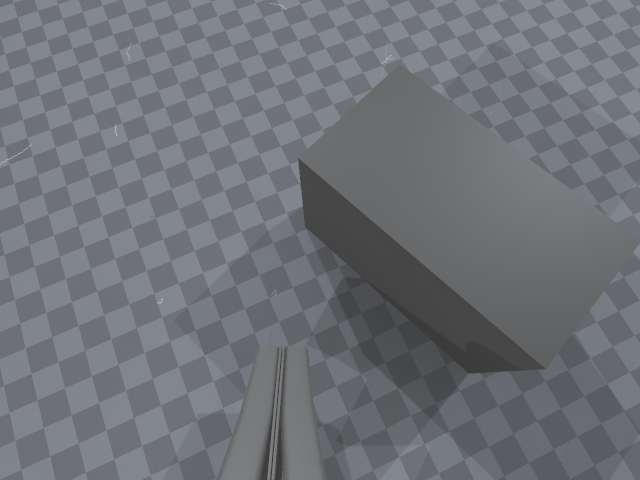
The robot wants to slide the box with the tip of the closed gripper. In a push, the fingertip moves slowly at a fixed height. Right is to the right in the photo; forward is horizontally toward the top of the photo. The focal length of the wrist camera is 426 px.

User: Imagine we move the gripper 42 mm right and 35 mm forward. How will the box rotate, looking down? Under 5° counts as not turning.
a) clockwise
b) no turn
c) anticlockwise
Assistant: b

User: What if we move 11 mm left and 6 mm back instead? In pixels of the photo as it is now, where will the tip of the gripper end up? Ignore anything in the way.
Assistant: (242, 389)
